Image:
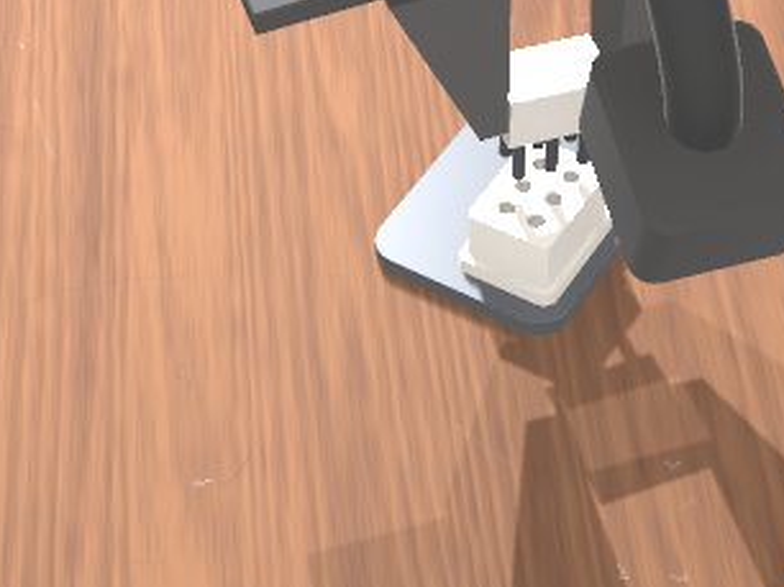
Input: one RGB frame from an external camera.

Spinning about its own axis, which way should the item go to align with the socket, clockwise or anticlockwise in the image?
It should go anticlockwise.

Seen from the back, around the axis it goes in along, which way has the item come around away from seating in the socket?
Clockwise

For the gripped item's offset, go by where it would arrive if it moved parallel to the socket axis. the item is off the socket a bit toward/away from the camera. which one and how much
away, 3 mm

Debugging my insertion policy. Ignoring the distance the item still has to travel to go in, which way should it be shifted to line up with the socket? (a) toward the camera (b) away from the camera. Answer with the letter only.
a

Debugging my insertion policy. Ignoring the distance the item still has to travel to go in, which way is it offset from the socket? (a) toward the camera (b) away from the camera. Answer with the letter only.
b

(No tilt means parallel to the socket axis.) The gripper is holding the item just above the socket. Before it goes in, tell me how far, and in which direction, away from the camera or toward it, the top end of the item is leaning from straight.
3 degrees, away from the camera

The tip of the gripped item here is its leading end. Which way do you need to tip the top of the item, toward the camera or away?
toward

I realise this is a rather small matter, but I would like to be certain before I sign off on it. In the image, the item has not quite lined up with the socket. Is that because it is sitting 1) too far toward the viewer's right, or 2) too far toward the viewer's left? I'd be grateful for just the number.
1
